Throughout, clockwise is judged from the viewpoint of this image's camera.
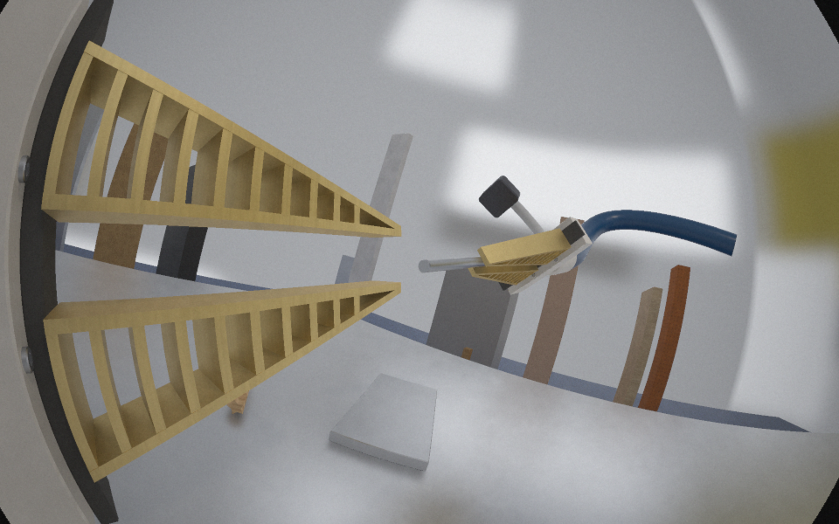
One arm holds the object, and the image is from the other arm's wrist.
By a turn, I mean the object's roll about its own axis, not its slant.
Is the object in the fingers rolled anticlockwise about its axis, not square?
No

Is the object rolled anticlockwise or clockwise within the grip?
Clockwise
